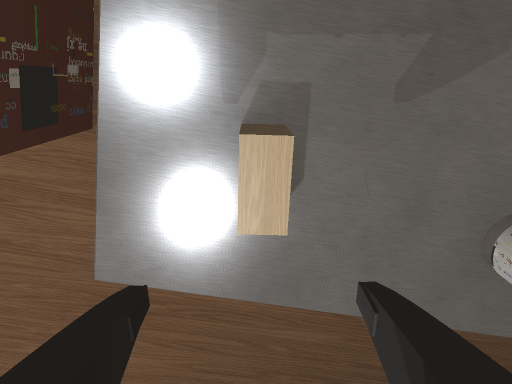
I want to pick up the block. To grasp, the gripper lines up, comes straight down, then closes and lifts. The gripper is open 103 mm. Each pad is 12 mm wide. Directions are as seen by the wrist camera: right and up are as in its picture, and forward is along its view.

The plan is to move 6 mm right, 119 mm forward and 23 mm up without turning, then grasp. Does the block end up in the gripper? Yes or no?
Yes

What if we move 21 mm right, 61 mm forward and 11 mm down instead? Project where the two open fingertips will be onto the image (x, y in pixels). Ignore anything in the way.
(209, 282) and (359, 280)

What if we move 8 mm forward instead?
(154, 290) and (351, 286)

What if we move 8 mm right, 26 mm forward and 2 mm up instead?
(178, 276) and (357, 273)

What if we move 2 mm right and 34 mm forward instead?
(171, 277) and (343, 274)

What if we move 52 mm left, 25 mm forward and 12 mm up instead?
(72, 260) and (253, 257)

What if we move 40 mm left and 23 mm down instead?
(67, 341) and (275, 337)

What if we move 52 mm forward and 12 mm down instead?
(175, 287) and (332, 285)

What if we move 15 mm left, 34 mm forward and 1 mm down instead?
(143, 278) and (314, 275)
